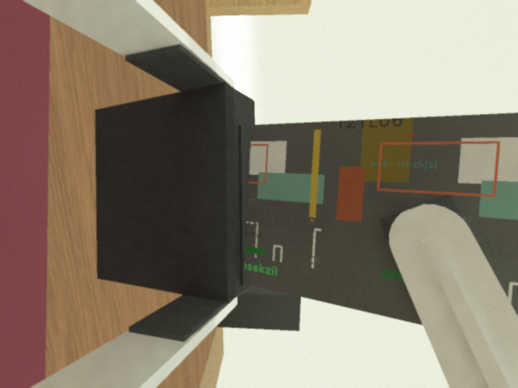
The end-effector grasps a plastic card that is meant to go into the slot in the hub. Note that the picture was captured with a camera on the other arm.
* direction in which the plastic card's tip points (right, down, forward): [-0.89, -0.06, 0.45]
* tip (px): (247, 204)
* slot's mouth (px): (240, 205)
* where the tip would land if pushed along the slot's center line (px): (240, 204)

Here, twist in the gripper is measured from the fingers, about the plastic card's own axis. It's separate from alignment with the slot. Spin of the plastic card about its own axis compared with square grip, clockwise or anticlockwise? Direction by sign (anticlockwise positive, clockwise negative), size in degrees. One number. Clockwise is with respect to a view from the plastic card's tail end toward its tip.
0
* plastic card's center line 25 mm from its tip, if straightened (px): (320, 205)
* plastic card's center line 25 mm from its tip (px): (320, 211)

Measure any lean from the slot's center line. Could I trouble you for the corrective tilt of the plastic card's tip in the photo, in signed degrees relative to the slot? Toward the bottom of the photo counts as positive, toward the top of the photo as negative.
+4°

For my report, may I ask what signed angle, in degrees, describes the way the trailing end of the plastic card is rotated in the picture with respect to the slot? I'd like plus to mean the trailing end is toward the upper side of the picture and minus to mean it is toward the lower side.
-4°

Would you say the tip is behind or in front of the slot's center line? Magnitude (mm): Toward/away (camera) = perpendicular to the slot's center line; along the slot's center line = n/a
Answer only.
0 mm
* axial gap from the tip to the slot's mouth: 3 mm
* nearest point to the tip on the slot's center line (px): (247, 205)
